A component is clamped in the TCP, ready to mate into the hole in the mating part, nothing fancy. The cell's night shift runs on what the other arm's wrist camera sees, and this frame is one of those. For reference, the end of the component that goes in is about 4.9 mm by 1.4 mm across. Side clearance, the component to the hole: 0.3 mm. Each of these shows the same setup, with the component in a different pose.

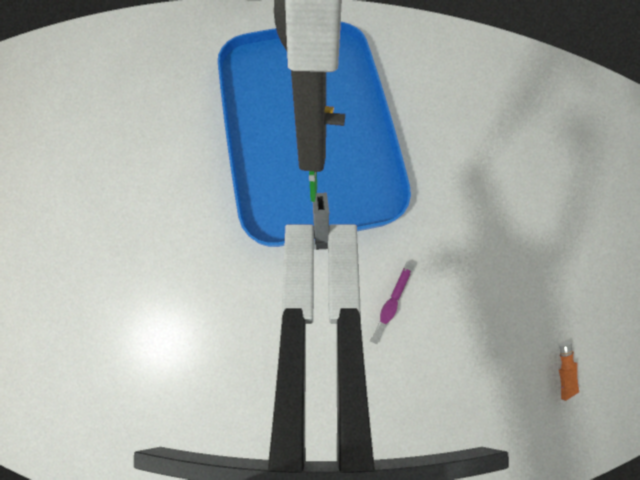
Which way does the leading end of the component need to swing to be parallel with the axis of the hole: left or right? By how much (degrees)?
0°
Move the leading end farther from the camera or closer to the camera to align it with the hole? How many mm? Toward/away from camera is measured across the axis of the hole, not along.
farther, 2 mm
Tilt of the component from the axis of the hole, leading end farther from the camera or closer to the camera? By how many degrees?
farther, 1°
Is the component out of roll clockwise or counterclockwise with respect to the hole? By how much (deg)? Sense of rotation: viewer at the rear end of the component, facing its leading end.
clockwise, 13°
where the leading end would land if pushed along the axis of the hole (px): [314, 208]

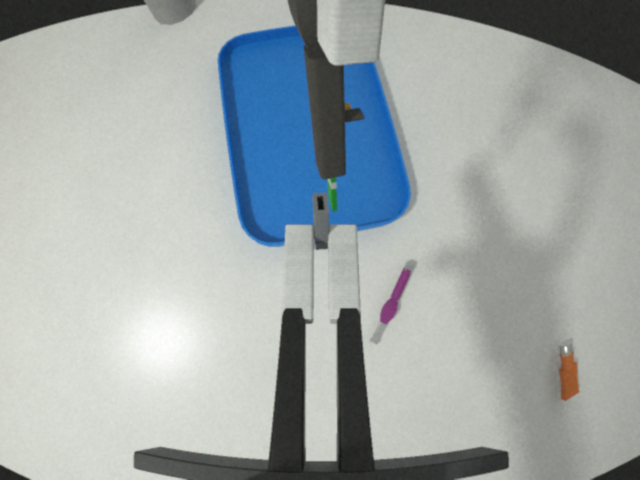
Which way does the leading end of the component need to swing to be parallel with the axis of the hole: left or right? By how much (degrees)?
left, 3°
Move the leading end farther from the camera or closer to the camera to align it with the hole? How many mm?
farther, 8 mm
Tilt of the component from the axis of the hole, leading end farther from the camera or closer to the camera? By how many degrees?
closer, 2°
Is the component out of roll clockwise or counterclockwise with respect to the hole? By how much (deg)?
counterclockwise, 8°
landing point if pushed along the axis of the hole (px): [332, 222]
